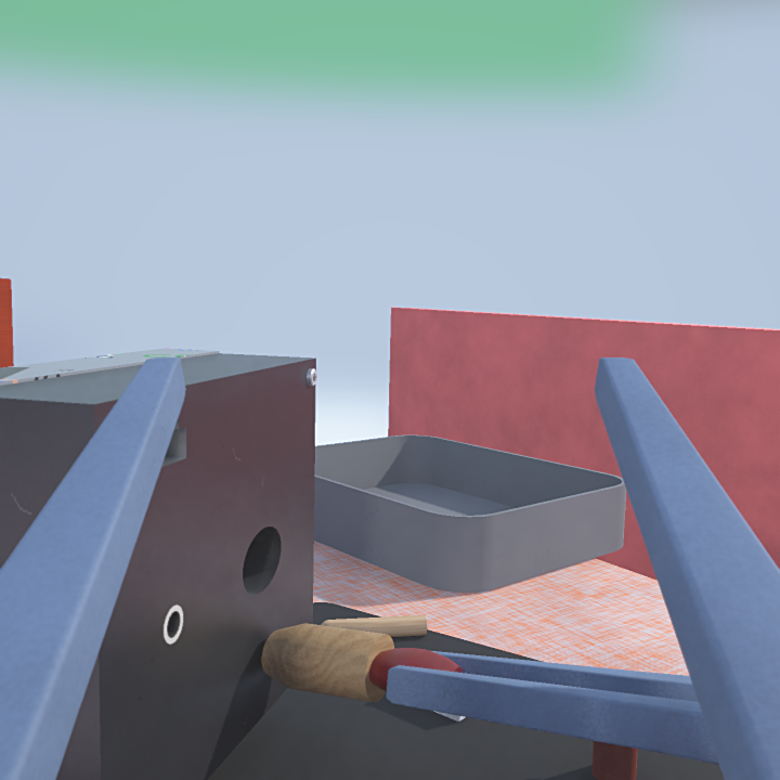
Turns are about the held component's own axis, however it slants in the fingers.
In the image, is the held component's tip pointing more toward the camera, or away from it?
away
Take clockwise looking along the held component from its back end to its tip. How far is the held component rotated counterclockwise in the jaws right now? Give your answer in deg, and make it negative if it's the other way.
0
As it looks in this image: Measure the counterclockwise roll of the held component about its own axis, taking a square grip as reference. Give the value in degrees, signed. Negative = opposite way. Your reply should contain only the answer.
0
